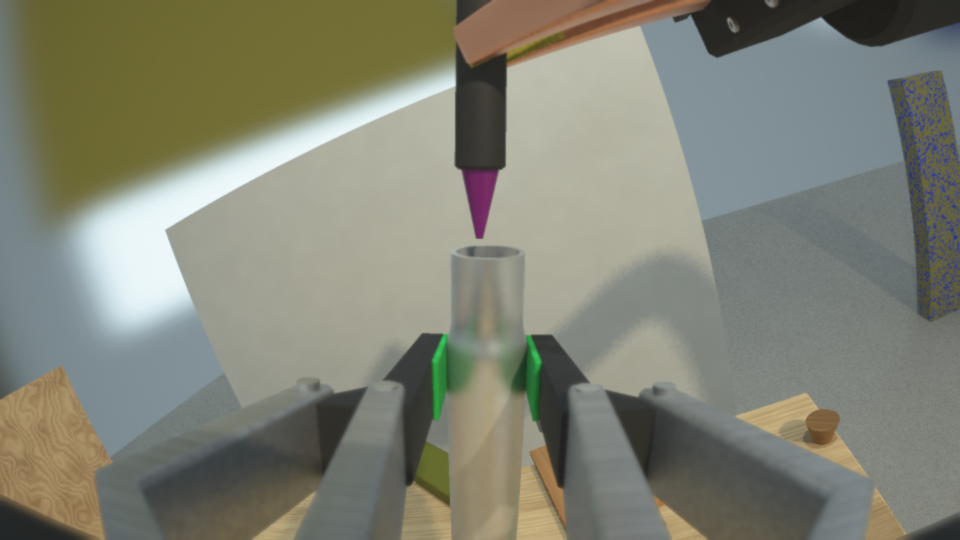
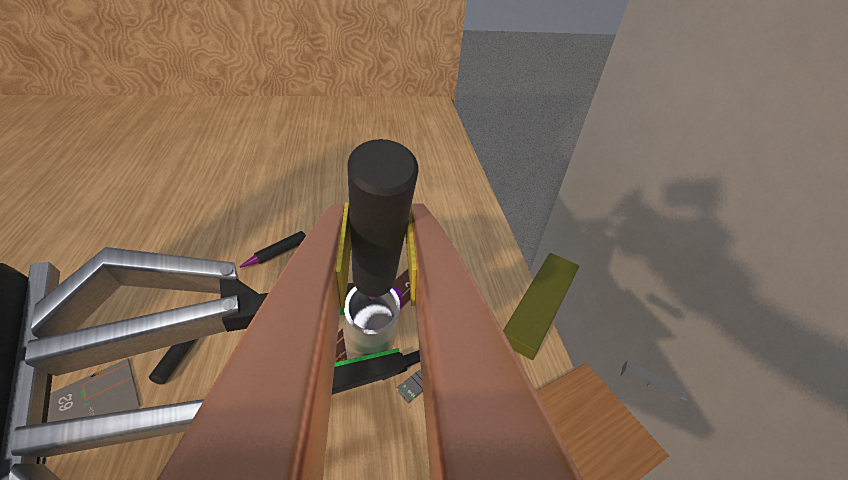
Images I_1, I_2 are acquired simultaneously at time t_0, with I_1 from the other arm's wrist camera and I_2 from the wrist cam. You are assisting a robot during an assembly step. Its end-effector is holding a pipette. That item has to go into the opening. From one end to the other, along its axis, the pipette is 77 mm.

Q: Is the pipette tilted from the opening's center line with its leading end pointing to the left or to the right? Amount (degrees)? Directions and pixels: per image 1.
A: 0 degrees
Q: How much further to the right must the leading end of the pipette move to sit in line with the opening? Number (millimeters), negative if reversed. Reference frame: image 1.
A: 2.3
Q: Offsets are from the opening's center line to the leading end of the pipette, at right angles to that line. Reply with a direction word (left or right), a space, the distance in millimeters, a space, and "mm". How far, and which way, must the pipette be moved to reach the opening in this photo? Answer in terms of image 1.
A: right 2.3 mm
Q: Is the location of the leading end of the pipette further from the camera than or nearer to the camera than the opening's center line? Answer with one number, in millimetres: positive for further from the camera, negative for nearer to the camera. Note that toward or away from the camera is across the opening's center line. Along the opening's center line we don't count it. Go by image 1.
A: 0.5
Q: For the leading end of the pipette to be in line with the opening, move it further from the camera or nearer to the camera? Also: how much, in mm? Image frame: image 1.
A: 0.5 mm nearer
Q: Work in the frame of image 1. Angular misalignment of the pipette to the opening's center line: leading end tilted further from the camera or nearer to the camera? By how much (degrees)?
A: 0 degrees
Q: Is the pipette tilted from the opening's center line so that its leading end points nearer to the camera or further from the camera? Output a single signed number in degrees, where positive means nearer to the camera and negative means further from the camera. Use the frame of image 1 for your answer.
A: 0
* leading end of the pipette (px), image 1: (479, 238)
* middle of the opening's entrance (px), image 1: (487, 251)
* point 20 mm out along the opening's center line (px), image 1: (488, 177)
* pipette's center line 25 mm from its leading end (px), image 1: (480, 146)
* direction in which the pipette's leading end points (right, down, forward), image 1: [-0.01, 0.97, 0.25]
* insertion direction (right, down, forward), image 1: [-0.01, 0.97, 0.25]
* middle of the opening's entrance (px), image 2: (372, 306)
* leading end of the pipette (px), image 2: (372, 297)
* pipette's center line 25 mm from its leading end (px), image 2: (374, 270)
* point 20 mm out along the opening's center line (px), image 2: (374, 287)
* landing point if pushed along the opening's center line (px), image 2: (372, 300)
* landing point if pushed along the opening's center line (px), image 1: (479, 251)
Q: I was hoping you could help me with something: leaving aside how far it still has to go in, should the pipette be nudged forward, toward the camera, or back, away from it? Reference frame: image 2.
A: forward
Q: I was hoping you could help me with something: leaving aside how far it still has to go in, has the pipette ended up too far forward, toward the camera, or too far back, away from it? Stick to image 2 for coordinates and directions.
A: back
